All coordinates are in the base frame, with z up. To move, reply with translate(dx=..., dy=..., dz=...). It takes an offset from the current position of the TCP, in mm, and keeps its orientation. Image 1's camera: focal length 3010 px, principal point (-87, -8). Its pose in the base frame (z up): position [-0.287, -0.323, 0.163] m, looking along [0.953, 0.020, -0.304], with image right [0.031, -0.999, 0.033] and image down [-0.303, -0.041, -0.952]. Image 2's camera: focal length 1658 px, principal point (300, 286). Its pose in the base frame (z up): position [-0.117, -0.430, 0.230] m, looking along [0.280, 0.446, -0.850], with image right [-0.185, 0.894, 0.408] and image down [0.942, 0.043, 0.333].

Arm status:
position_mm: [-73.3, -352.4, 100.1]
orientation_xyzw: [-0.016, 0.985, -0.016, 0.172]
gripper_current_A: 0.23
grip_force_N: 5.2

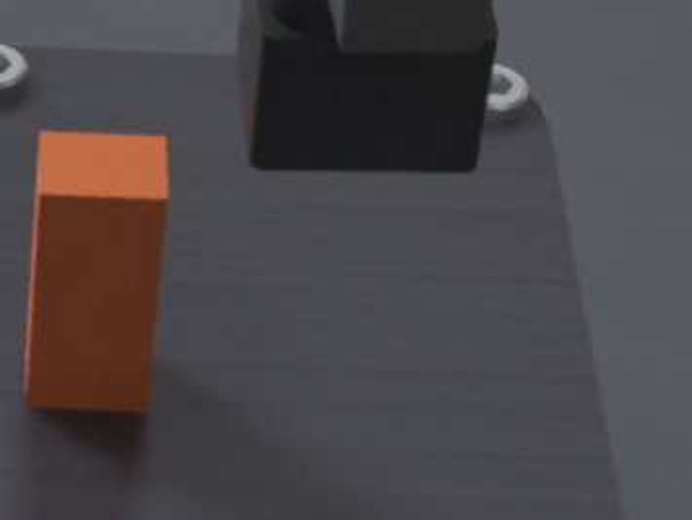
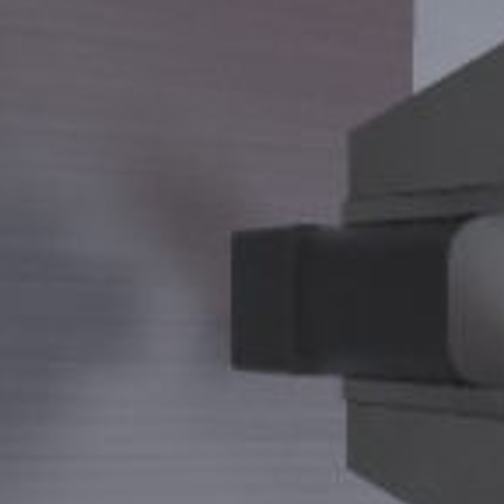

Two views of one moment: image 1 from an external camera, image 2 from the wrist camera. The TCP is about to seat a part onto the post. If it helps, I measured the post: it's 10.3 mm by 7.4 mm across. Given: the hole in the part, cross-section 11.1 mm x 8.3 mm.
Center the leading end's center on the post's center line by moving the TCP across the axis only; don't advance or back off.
translate(dx=3.8, dy=18.7, dz=1.5)
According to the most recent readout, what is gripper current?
0.23 A
